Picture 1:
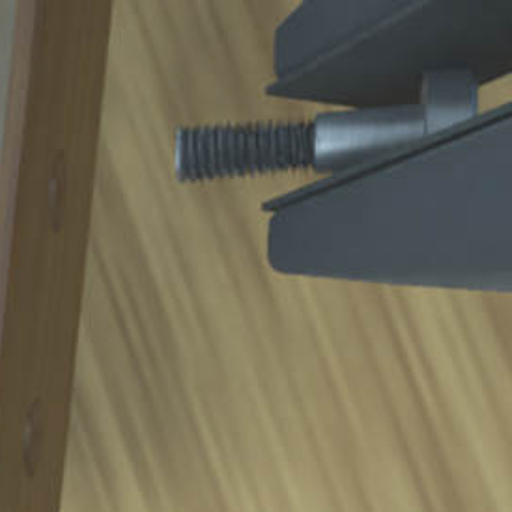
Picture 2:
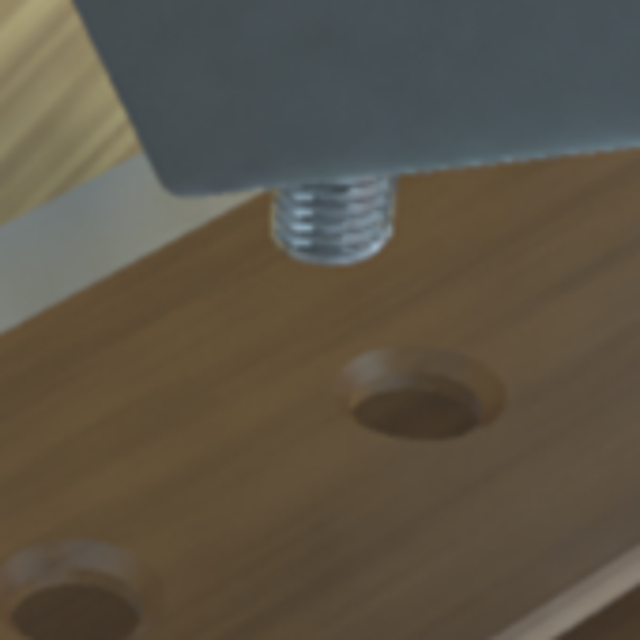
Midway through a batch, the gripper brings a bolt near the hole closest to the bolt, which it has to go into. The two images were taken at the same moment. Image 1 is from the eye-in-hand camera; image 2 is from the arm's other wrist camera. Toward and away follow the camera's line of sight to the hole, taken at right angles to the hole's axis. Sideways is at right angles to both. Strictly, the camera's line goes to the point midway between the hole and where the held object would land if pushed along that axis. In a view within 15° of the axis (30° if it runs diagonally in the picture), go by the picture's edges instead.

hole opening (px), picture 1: (58,191)
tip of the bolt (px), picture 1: (178,155)
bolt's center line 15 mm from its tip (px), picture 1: (372,139)
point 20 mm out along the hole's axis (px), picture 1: (309,193)
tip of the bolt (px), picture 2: (329,232)
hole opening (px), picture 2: (418,392)
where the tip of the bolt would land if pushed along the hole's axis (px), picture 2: (307,401)
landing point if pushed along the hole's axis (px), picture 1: (69,155)
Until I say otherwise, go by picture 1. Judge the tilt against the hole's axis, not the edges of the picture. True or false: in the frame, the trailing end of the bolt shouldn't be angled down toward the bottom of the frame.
False
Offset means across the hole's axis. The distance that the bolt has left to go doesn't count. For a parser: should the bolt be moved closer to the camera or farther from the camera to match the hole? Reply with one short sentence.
It should be moved closer to the camera.
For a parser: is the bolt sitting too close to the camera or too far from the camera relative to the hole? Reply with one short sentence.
It is too far from the camera.
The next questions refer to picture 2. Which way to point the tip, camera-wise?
Toward the camera.
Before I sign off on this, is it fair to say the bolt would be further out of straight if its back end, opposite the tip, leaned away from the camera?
No
